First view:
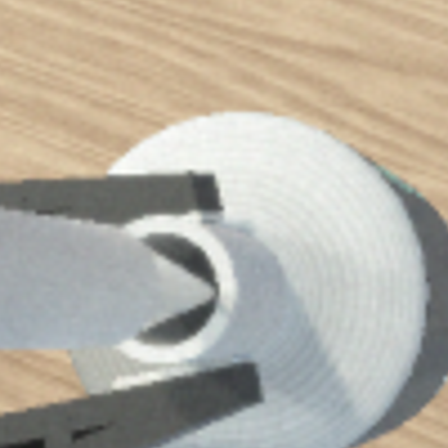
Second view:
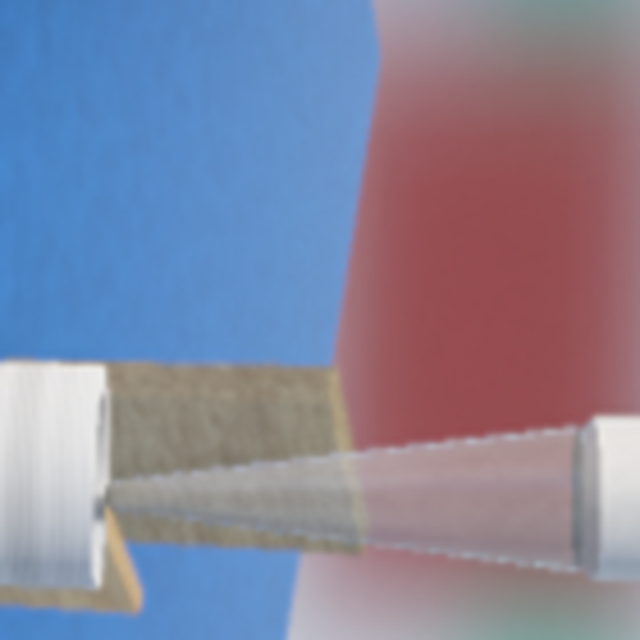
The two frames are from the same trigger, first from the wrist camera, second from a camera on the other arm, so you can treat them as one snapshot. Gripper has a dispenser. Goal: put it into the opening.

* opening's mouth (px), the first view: (161, 289)
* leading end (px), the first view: (204, 292)
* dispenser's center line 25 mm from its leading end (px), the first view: (123, 287)
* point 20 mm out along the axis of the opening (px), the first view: (110, 285)
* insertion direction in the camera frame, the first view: [0.32, 0.03, 0.95]
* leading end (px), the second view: (107, 495)
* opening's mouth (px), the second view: (100, 476)
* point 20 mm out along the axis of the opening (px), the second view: (417, 484)
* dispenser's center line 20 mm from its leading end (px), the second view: (415, 497)
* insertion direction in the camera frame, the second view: [-0.98, -0.02, 0.18]
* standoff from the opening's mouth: 0.000 m
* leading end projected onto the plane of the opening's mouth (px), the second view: (103, 495)
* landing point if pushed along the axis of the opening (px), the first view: (205, 292)
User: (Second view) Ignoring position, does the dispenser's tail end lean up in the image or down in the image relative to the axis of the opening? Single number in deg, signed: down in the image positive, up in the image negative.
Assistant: -1
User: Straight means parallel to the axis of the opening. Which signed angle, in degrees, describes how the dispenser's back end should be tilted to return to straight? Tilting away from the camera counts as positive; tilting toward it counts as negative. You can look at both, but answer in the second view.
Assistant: +4°
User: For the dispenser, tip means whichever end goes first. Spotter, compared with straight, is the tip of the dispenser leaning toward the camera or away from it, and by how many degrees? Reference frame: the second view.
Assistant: Away from the camera, 4°
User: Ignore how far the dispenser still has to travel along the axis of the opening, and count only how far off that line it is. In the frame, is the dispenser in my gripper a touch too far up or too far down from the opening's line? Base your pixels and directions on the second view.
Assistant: down
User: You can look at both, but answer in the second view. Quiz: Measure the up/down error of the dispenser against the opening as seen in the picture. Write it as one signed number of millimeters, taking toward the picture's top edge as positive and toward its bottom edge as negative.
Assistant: -1 mm
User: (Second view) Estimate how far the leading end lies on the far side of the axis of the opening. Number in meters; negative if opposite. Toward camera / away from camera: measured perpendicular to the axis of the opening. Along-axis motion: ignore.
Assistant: 0.004
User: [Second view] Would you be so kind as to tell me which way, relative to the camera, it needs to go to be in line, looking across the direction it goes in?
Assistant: Toward the camera
